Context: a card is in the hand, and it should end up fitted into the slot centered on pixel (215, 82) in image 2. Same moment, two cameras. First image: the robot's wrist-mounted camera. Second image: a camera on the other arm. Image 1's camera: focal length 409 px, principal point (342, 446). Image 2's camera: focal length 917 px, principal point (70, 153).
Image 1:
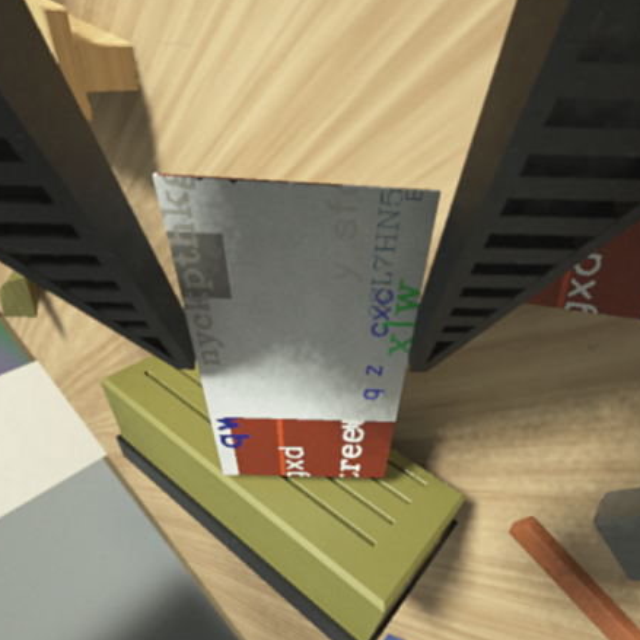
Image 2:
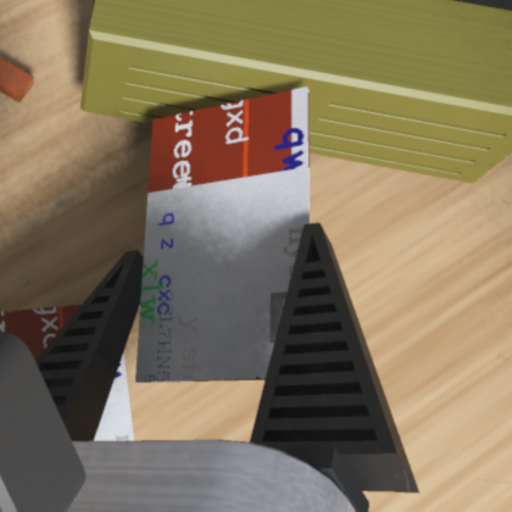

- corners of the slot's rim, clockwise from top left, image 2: (132, 66), (300, 97), (299, 99), (131, 68)
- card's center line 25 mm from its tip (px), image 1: (303, 420)
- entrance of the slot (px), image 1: (310, 496)
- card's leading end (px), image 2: (226, 104)
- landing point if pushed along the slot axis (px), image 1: (303, 485)
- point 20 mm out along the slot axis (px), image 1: (314, 459)
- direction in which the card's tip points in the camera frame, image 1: [-0.06, 0.69, 0.72]
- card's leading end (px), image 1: (304, 475)
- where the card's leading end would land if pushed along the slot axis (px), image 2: (229, 88)
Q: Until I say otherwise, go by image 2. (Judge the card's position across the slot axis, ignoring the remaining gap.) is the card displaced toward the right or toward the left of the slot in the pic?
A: toward the right
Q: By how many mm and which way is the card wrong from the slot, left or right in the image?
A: 4.4 mm right
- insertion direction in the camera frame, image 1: [-0.13, 0.65, 0.75]
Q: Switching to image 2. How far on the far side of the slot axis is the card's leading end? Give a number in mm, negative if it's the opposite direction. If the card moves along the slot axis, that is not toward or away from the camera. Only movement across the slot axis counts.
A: 2.5
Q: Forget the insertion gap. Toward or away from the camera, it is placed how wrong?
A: Too far away from the camera
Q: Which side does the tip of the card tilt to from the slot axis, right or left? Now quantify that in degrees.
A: left, 5°
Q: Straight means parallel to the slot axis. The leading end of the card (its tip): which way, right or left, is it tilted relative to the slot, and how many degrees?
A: Left, 5°
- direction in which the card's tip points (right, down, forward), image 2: [0.10, -0.92, 0.39]
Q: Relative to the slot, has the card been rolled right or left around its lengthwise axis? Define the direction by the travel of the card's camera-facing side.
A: left
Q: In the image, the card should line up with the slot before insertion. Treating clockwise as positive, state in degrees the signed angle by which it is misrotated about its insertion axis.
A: -39°
